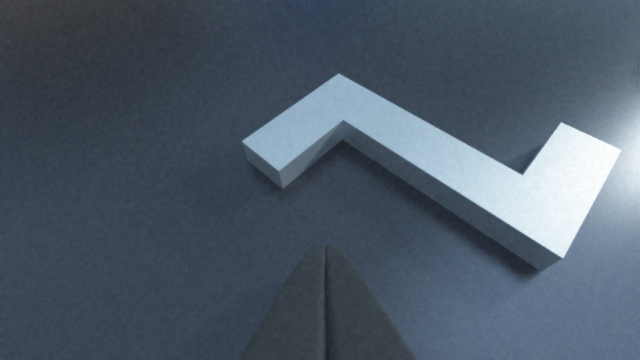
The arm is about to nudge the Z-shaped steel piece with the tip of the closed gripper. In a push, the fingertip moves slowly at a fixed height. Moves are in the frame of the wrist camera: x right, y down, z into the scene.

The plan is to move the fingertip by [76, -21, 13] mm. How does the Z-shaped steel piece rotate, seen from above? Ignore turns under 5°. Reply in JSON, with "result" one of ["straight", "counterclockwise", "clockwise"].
{"result": "counterclockwise"}
